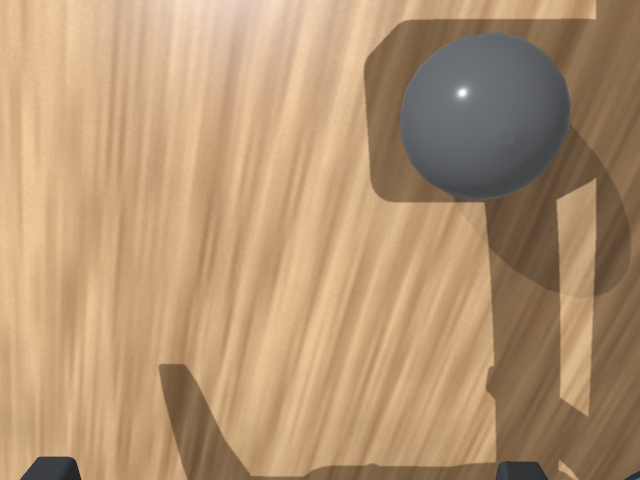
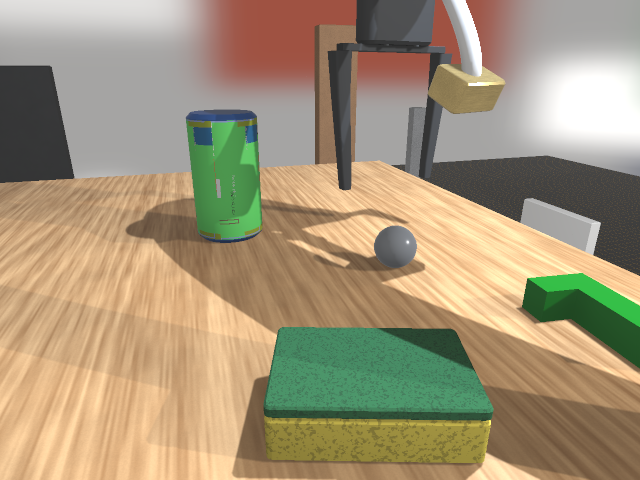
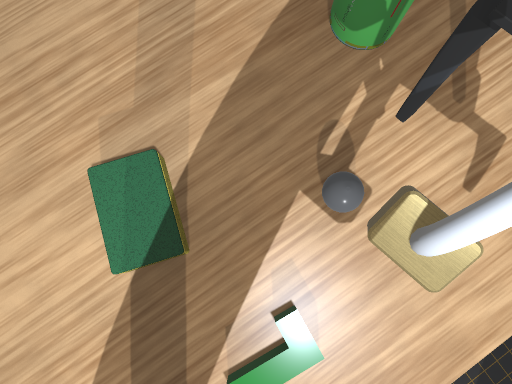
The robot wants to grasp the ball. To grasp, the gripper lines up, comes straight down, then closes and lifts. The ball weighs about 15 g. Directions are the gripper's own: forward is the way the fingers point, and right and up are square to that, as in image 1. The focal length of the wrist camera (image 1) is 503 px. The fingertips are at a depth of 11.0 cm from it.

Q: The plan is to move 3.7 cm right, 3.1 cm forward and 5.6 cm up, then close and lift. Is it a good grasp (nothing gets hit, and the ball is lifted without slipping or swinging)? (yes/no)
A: no
